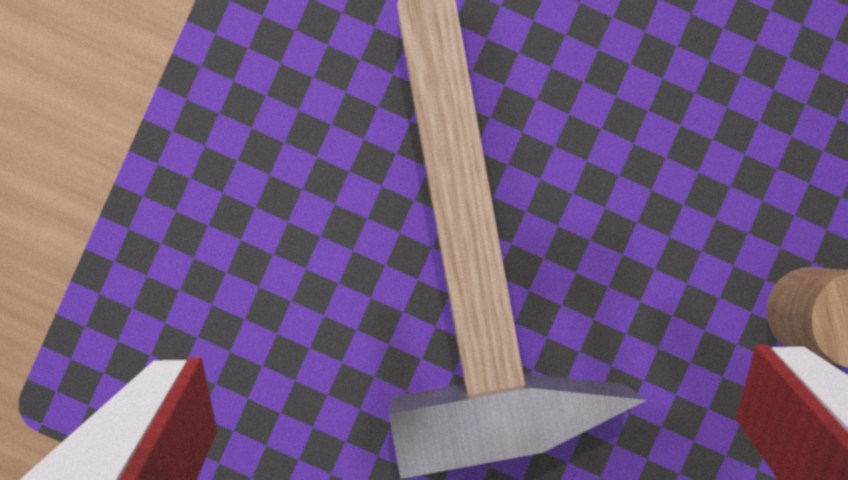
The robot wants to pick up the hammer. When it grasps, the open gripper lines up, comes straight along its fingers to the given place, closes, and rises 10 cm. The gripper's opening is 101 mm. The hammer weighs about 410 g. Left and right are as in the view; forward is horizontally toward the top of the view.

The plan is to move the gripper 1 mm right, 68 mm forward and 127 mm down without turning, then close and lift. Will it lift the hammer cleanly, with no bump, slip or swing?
No
